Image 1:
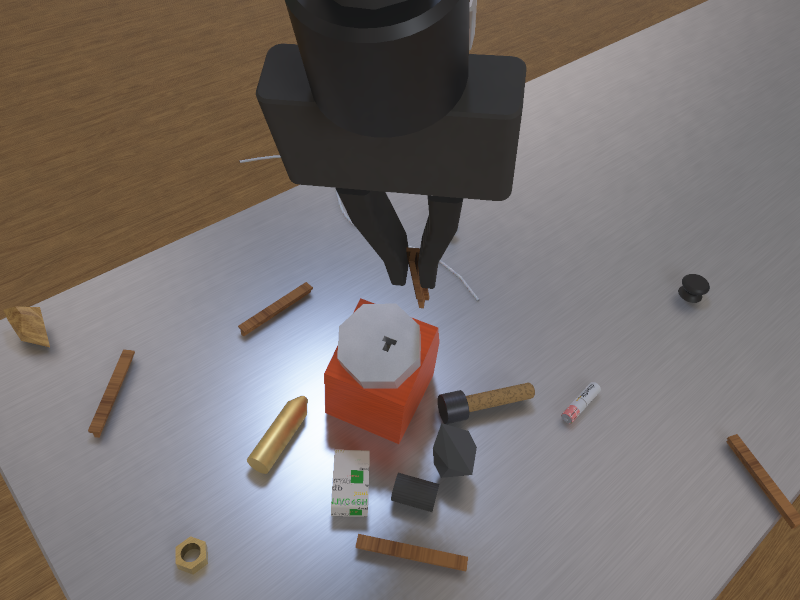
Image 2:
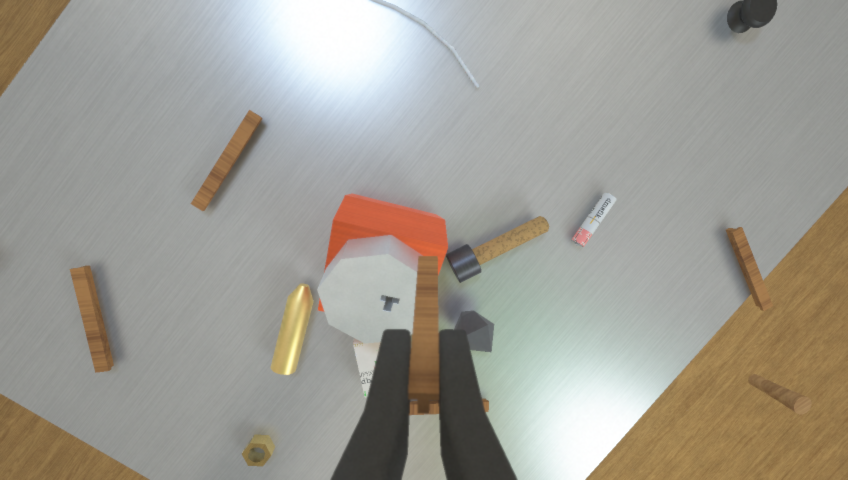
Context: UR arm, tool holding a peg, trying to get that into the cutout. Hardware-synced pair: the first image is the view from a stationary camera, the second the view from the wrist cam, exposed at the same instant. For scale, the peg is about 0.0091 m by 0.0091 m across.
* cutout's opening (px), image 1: (387, 344)
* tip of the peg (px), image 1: (422, 302)
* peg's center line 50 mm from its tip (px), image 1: (416, 272)
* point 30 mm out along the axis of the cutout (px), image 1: (383, 330)
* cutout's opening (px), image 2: (388, 304)
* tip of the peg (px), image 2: (428, 264)
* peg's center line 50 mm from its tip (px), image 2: (425, 339)
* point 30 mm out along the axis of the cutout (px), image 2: (383, 345)
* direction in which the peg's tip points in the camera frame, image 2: [0.03, -0.48, 0.88]
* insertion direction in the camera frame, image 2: [0.00, -0.49, 0.87]
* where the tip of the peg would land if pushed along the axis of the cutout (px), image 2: (427, 254)
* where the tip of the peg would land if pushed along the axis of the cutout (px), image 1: (422, 306)
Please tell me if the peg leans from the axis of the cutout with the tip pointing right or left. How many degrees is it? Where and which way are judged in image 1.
right, 1°
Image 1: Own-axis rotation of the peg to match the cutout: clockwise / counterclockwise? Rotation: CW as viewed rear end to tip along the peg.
clockwise
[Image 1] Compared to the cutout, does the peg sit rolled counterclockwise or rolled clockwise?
counterclockwise
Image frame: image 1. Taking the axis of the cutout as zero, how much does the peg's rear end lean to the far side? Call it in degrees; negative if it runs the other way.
1
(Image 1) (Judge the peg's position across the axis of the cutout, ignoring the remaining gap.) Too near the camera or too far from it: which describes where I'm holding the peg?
Too far from it.
